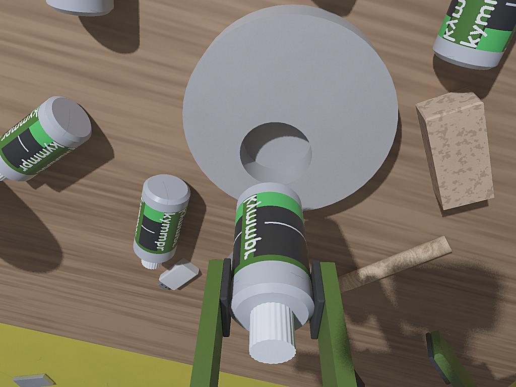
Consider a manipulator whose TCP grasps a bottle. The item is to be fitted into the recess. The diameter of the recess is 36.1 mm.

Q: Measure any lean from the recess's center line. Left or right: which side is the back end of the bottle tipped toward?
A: Right

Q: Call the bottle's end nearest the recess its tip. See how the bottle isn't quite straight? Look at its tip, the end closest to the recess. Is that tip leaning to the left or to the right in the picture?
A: Left

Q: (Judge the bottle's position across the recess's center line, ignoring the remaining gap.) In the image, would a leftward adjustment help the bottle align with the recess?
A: No

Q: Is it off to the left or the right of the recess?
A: left

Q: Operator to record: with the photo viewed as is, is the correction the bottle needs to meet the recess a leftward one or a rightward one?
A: Rightward

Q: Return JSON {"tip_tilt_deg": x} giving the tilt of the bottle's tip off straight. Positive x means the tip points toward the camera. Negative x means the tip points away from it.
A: {"tip_tilt_deg": 3}
